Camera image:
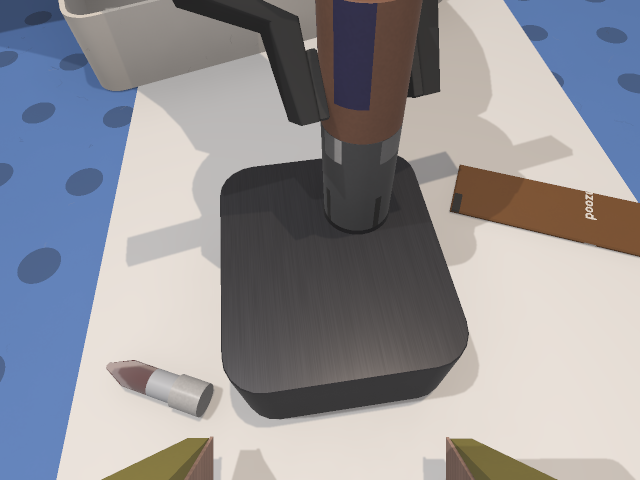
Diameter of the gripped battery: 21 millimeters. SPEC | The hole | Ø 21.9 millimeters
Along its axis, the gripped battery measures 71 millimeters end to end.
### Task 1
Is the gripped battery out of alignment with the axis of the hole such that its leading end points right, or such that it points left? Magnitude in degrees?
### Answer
Right, 0.2°
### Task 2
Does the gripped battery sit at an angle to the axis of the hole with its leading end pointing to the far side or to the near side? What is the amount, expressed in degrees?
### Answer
Near side, 0.4°
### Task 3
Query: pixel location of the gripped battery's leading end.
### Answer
(356, 204)
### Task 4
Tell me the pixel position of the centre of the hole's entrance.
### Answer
(356, 206)
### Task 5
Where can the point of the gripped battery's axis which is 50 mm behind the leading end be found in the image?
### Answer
(364, 67)
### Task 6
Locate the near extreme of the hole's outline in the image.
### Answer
(354, 234)
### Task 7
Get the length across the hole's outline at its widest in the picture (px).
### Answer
67 px
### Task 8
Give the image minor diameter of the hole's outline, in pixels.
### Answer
53 px
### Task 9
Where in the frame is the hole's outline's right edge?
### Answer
(389, 208)
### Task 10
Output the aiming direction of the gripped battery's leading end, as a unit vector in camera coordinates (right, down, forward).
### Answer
[0.03, 0.55, 0.83]
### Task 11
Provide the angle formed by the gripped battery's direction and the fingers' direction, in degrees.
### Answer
35.4°
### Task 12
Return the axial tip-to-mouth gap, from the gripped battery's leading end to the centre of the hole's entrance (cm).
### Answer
0.1 cm
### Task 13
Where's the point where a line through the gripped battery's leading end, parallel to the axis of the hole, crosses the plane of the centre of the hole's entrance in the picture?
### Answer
(356, 206)
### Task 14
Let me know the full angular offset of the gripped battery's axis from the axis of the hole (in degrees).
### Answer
0.5°
